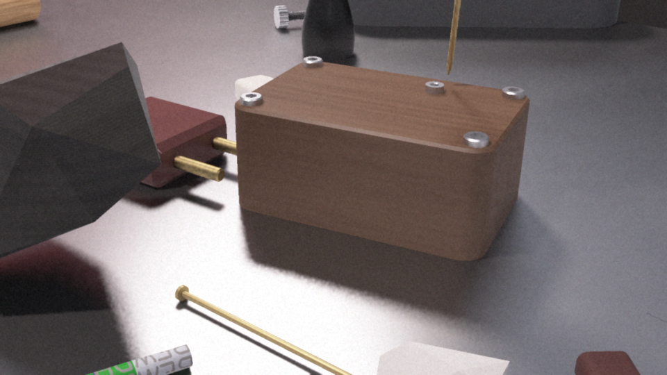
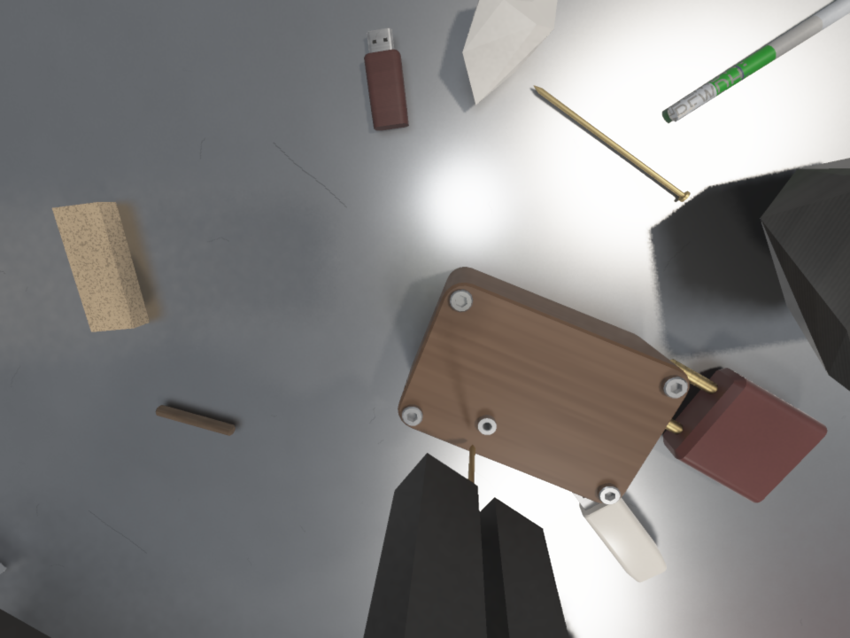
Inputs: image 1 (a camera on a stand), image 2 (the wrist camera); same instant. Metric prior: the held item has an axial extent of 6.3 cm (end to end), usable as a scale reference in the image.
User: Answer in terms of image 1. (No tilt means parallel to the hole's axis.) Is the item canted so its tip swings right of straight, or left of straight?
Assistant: Left

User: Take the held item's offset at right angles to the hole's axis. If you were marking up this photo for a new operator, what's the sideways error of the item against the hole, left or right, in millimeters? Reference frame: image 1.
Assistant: Right, 3.9 mm

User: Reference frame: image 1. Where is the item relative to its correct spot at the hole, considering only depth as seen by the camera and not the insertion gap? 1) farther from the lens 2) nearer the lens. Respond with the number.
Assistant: 1

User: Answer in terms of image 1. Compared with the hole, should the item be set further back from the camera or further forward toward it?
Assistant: Further forward

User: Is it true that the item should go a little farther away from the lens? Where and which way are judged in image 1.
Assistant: No

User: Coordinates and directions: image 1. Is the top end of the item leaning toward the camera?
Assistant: Yes
